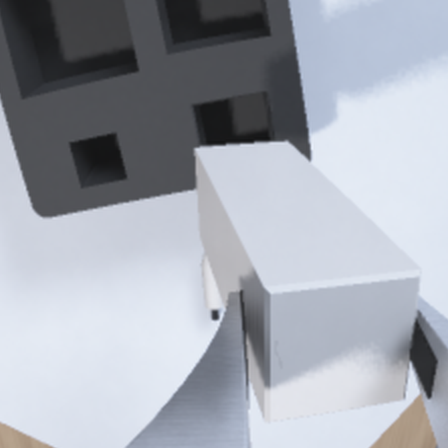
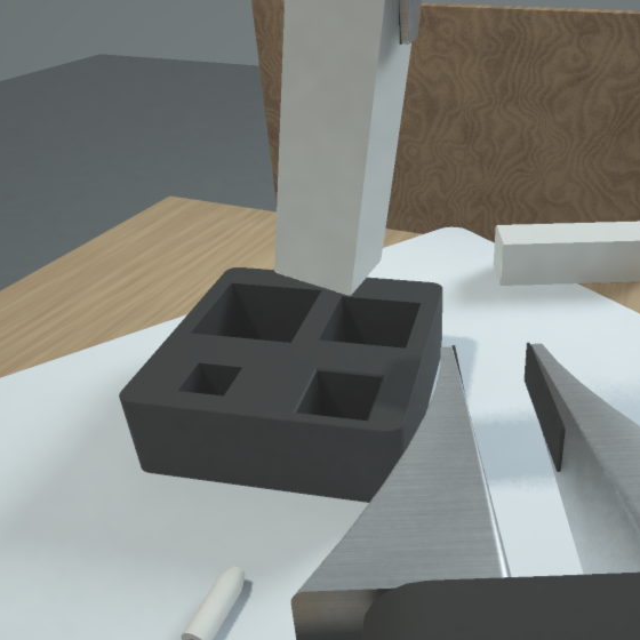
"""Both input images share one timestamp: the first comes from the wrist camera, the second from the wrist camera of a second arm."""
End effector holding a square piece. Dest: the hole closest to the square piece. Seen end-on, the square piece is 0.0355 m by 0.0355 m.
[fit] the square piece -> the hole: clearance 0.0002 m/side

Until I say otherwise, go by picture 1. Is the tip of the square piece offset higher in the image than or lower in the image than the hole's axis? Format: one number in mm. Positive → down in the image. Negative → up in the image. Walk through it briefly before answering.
Leading end at [242, 188], hole at [235, 134]
Gap along the axis ≈ 72.1 mm
Pushed straight in, it lands at [237, 139]
Its miss has a component of 5.1 px down in the image
Scale that way ≈ 1.95 px/mm
Offset = 5.1 / 1.95 = 2.6 mm
So: 2.6

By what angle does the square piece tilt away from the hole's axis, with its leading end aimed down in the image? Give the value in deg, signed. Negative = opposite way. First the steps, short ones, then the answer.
Leading end at [242, 188]
50 mm back along its center line: [272, 236]
If it were straight, that would be at [248, 241]
The difference has a component of 4.0 px up in the image
At about 2.91 px/mm, that's 4.0 / 2.91 = 1.4 mm
Its rear end leans asin(1.4 / 50) = 2° that way, so its leading end points down in the image
So: 2

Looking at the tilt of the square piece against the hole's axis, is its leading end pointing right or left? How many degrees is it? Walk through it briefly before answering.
Leading end at [242, 188]
50 mm back along its center line: [272, 236]
If it were straight, that would be at [248, 241]
The difference has a component of 24.8 px right
At about 3.18 px/mm, that's 24.8 / 3.18 = 7.8 mm
Its rear end leans asin(7.8 / 50) = 9° that way, so its leading end points left
So: 9 degrees left

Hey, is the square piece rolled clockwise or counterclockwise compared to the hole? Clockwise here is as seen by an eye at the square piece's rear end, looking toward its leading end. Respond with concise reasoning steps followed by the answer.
Across its leading end, its midline runs from [199, 191] to [284, 184]
Matched to the hole, that would run from [200, 197] to [283, 178]
So it's rolled about 8° clockwise
So: Clockwise

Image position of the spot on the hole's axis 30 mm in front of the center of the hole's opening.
[237, 151]

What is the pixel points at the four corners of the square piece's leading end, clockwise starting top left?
[197, 149], [284, 143], [284, 224], [201, 232]

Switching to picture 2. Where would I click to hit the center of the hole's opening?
[340, 392]

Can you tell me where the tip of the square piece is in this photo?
[329, 268]

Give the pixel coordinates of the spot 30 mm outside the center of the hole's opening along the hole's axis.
[336, 343]

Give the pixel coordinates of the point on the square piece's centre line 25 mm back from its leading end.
[334, 216]

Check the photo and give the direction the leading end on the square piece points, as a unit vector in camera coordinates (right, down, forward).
[-0.14, 0.81, 0.57]

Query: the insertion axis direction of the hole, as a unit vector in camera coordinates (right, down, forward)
[0.02, 0.83, 0.55]

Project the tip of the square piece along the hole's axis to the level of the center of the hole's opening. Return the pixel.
[340, 396]

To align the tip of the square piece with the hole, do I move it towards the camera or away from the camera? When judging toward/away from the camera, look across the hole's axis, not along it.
Away

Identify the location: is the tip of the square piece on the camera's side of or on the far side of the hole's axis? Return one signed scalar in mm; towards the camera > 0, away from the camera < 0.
2.7
